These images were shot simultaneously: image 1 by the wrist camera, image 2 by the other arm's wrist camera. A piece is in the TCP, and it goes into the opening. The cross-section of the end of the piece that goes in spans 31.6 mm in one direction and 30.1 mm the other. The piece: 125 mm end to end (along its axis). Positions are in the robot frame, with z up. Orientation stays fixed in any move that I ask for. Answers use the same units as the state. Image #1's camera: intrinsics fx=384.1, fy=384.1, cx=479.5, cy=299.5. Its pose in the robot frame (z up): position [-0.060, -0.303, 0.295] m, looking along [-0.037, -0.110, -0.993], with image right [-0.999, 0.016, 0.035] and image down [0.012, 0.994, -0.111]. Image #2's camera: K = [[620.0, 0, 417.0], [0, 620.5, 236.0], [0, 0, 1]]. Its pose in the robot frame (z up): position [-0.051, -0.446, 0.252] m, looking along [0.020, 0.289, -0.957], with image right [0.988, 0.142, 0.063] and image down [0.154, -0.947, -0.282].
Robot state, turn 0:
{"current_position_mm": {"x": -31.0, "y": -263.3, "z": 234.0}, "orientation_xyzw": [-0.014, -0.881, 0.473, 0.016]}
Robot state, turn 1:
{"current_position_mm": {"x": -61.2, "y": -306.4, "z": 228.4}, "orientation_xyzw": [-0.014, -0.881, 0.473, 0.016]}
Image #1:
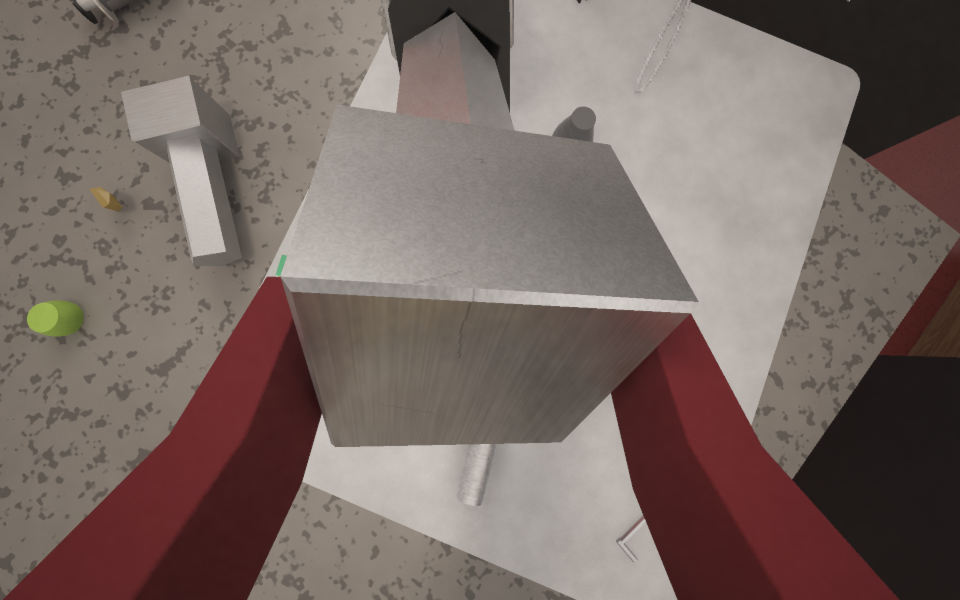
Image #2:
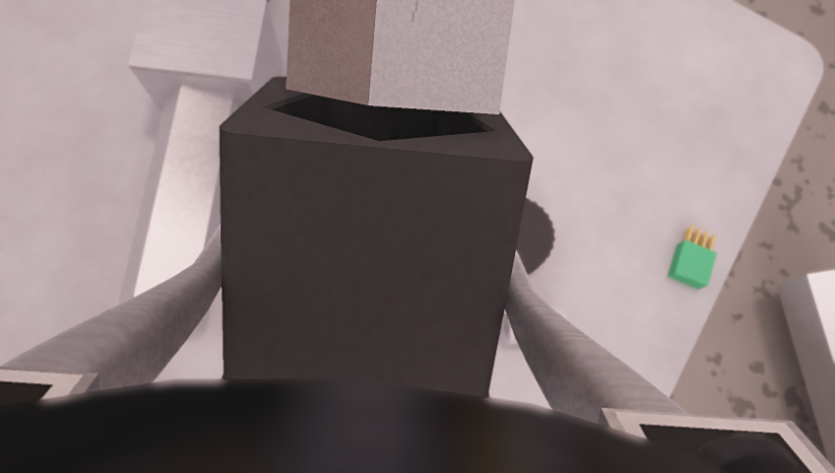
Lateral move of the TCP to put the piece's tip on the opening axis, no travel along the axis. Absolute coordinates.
{"x": -63.5, "y": -305.9, "z": 227.7}

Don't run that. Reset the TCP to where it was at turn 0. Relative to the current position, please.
{"x": 30.2, "y": 43.1, "z": 5.6}

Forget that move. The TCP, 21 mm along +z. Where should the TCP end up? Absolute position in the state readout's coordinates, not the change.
{"x": -61.2, "y": -306.4, "z": 249.4}
